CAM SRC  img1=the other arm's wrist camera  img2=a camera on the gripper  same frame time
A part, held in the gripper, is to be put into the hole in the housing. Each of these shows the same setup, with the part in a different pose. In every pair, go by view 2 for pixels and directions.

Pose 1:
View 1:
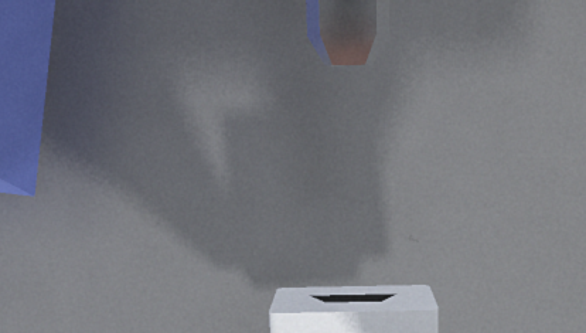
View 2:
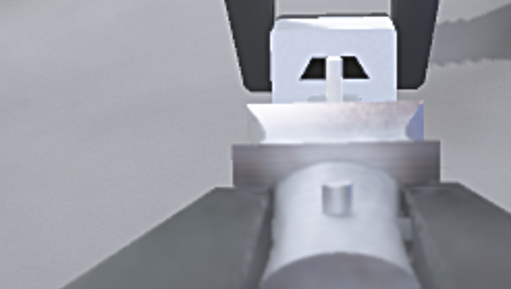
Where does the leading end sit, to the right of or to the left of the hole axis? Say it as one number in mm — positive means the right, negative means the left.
0.0
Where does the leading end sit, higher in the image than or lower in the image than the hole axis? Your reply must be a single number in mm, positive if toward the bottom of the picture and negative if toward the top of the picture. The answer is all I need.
0.0
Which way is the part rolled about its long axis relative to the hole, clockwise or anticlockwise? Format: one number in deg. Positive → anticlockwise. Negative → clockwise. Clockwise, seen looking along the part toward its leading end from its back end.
0
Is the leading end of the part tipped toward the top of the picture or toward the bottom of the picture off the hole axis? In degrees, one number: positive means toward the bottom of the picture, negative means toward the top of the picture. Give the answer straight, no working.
0
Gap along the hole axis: 28.4 mm

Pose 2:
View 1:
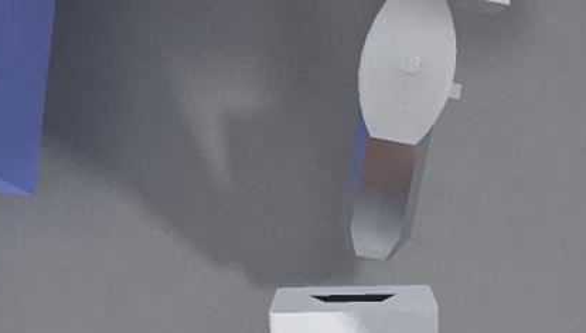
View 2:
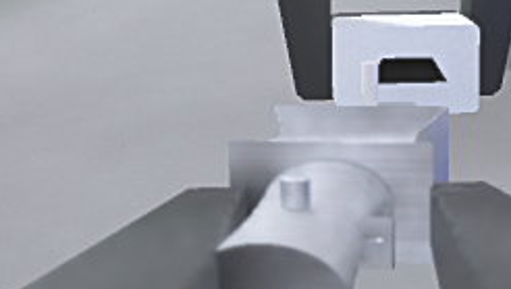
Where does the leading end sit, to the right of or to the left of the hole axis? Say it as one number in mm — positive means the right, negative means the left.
-2.2
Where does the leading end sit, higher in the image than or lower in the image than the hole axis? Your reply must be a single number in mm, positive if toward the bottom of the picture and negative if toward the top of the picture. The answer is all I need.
4.6
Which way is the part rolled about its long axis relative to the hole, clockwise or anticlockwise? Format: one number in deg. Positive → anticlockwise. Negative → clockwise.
0
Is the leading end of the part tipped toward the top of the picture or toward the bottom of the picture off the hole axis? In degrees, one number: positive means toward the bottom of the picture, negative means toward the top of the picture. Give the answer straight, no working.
0
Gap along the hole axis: 4.5 mm

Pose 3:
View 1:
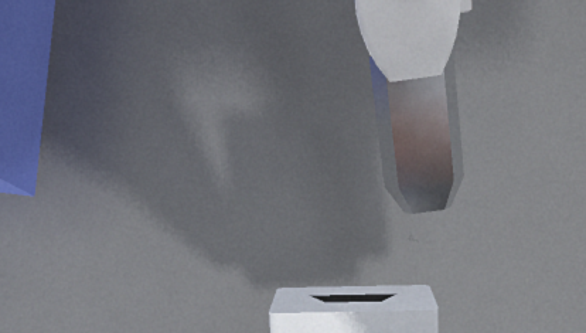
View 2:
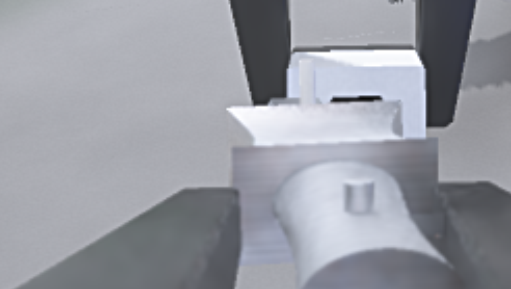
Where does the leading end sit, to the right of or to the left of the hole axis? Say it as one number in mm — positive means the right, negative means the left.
-9.3
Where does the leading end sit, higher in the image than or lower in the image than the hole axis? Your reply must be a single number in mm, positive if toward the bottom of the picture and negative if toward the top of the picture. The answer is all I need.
-3.0
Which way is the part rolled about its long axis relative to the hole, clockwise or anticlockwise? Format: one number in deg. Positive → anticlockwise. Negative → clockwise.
0
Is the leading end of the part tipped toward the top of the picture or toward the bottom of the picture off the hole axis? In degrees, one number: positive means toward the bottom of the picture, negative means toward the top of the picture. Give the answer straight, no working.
0
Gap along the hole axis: 11.6 mm
